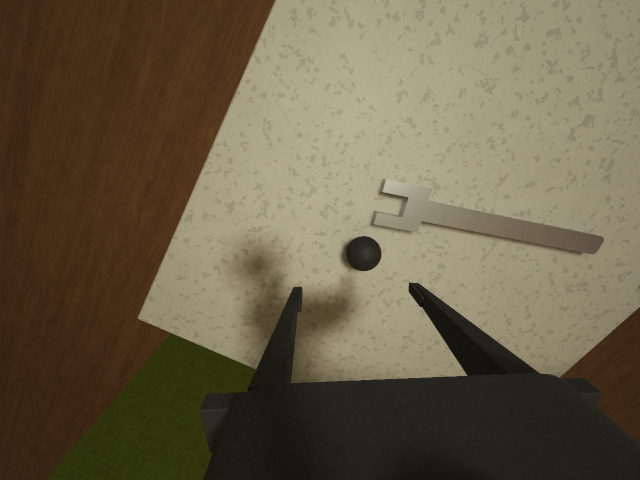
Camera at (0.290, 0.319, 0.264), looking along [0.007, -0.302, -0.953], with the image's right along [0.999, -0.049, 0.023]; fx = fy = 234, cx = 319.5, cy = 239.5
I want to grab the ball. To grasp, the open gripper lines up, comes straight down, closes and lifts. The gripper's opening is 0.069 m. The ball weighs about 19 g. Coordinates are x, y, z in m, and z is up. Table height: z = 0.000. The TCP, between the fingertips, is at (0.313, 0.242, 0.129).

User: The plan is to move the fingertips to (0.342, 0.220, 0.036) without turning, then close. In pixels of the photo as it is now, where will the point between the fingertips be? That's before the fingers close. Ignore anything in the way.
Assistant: (368, 261)

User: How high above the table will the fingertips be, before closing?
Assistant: 0.036 m

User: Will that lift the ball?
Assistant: No.

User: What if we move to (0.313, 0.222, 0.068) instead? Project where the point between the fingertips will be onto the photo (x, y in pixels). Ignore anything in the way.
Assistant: (344, 275)

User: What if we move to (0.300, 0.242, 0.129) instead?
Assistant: (335, 290)

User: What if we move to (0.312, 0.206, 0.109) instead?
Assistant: (350, 316)

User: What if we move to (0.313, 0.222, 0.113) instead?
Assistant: (351, 300)
